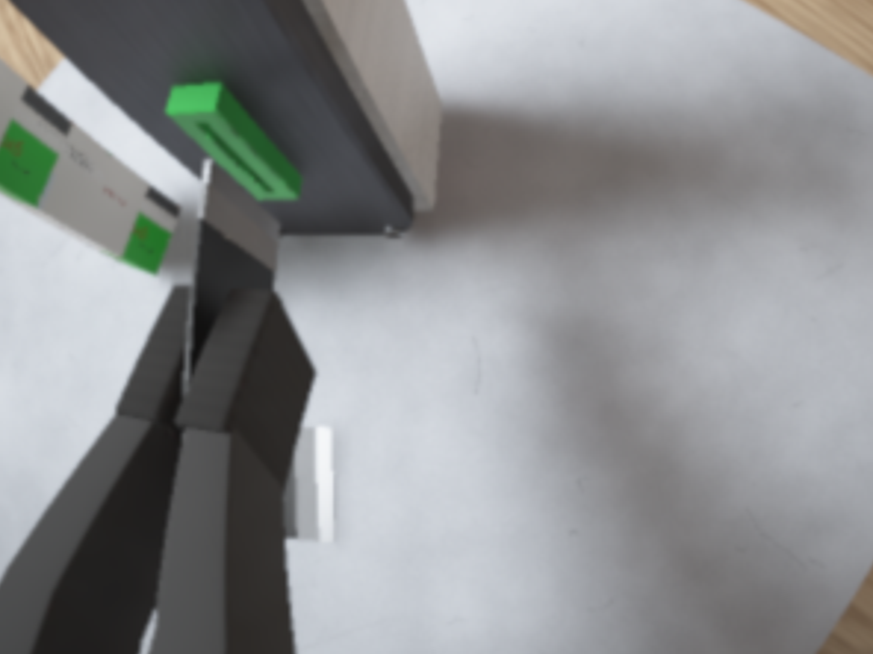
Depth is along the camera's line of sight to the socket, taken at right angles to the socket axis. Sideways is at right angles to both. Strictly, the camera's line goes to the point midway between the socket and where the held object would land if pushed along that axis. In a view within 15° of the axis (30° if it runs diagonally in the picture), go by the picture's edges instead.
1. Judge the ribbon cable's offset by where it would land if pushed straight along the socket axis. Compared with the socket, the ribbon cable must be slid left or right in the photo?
Left

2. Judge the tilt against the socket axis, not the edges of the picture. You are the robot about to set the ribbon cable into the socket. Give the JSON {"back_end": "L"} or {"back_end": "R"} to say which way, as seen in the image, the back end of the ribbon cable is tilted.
{"back_end": "R"}

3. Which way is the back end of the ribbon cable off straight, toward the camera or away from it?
Toward the camera, by 3°.

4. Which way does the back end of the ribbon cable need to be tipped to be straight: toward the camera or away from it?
The back end needs to be tipped away from the camera.
